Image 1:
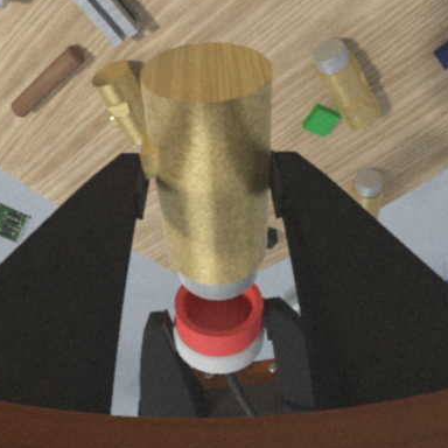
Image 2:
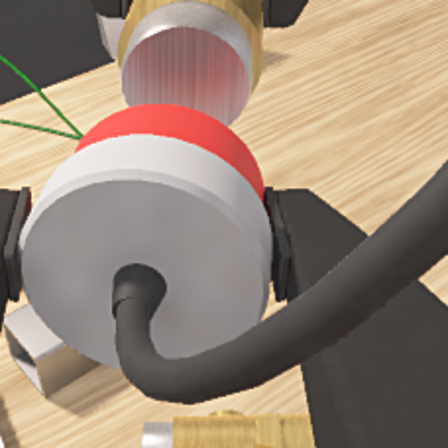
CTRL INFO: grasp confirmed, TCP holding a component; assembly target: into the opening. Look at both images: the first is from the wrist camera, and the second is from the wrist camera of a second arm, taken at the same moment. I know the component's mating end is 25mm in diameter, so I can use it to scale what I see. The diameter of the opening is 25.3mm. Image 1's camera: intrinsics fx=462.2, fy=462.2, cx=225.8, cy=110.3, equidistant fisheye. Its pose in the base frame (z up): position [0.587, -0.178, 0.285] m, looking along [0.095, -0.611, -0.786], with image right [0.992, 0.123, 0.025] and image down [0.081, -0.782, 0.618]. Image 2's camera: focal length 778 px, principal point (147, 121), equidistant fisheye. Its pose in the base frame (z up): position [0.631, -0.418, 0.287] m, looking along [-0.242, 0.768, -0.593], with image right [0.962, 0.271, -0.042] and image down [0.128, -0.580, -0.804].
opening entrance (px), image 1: (218, 301)
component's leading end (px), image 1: (218, 269)
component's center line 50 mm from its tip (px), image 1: (210, 139)
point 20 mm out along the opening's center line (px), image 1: (217, 264)
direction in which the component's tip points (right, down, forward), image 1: [0.03, 0.85, 0.53]
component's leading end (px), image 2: (184, 85)
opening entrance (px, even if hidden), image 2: (164, 194)
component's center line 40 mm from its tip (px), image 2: (199, 6)
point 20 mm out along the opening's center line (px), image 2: (179, 138)
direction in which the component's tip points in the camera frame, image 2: [-0.13, 0.50, -0.86]
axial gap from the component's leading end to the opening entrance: 26 mm
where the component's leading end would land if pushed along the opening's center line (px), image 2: (165, 151)
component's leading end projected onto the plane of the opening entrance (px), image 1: (219, 318)
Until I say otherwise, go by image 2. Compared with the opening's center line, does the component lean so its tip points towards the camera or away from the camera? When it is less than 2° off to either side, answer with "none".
away
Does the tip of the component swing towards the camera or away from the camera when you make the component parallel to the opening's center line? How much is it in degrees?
towards, 4°
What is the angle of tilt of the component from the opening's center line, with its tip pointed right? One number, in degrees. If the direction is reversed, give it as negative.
3
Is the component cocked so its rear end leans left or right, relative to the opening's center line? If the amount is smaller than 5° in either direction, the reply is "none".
none
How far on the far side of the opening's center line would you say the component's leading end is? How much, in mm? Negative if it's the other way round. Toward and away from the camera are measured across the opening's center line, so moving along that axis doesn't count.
-8
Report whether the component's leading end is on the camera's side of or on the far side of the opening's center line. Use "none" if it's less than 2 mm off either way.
camera's side
